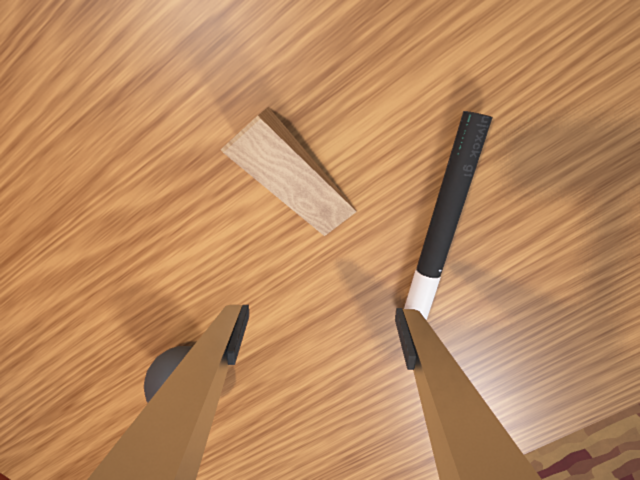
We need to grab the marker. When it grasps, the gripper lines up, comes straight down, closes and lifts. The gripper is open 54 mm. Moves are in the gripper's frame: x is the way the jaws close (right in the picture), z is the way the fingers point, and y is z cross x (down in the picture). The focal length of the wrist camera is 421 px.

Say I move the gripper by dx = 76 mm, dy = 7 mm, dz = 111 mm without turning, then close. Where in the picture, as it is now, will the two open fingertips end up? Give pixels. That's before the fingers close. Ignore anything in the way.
(404, 222) and (492, 224)

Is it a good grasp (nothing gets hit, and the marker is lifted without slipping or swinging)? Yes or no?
Yes

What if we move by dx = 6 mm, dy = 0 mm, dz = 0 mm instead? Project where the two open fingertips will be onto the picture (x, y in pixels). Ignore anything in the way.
(266, 310) and (412, 314)

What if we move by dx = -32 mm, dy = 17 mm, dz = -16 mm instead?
(153, 374) and (306, 378)
